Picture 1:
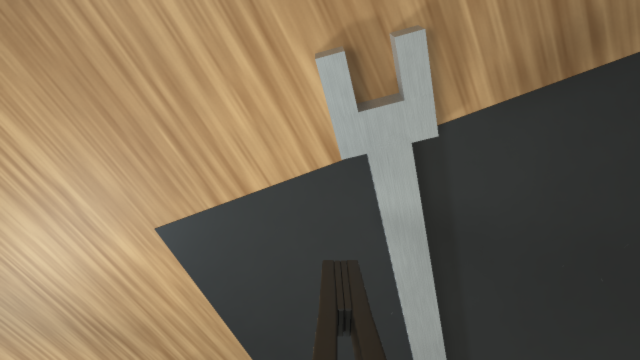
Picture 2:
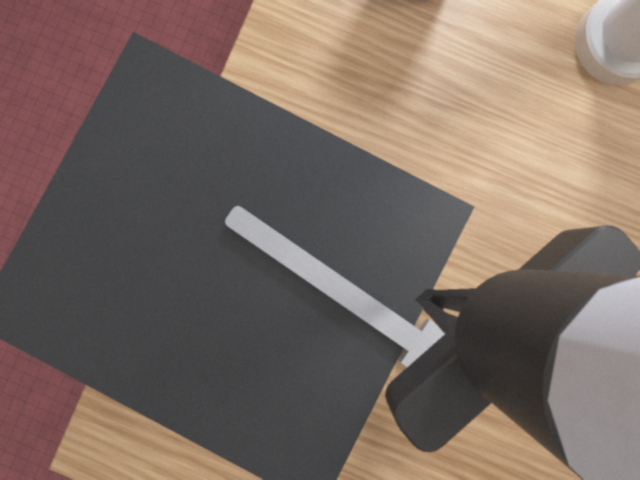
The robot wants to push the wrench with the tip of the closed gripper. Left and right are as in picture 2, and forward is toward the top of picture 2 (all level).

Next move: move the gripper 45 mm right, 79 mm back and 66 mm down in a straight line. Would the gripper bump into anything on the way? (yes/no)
yes
